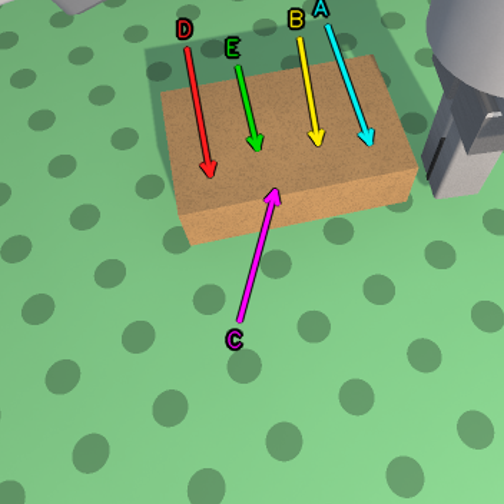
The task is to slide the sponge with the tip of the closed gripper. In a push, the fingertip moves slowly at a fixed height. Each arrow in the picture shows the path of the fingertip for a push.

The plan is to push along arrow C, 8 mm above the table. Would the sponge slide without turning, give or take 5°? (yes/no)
yes
